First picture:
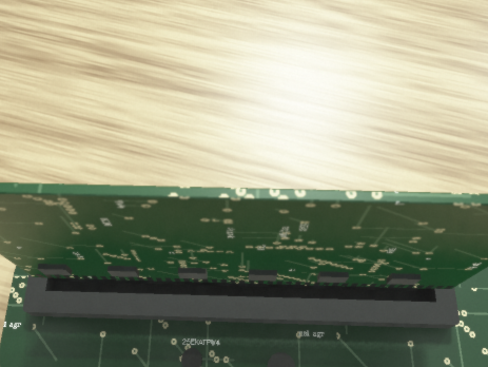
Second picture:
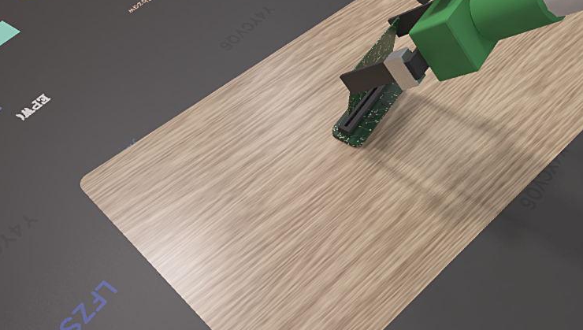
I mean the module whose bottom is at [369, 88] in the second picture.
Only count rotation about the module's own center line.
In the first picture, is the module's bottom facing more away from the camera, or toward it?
Away
